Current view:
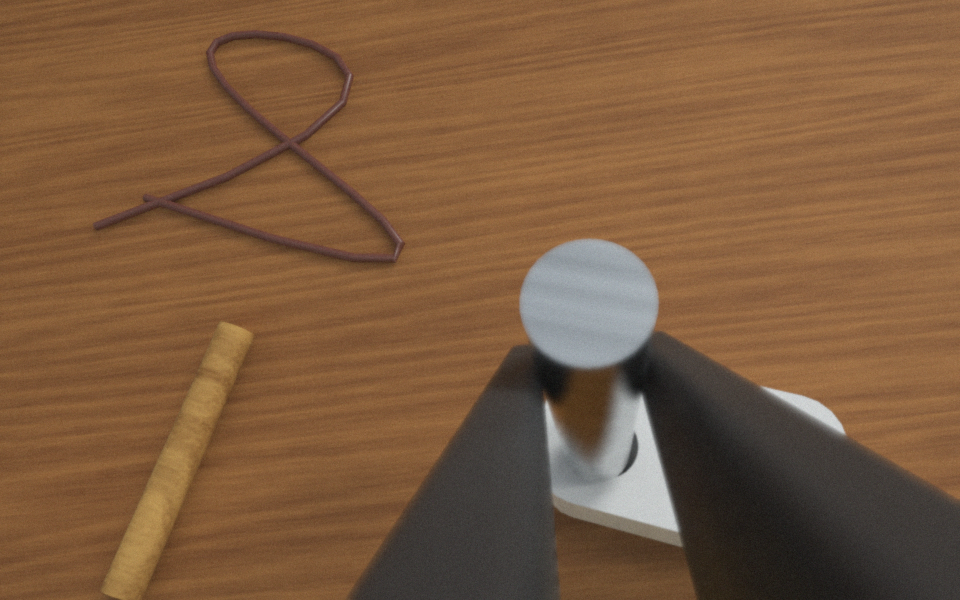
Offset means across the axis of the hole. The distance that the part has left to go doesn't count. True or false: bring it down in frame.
False
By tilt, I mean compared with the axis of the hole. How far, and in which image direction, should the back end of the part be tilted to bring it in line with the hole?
2° to the right
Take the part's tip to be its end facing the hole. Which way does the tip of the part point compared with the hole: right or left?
Right
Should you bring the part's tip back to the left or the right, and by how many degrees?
The left, 2°
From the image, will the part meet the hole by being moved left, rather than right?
No
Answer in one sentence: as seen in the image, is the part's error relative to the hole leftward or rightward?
Its error is leftward.
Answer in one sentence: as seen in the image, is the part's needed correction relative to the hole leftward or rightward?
Its needed correction is rightward.
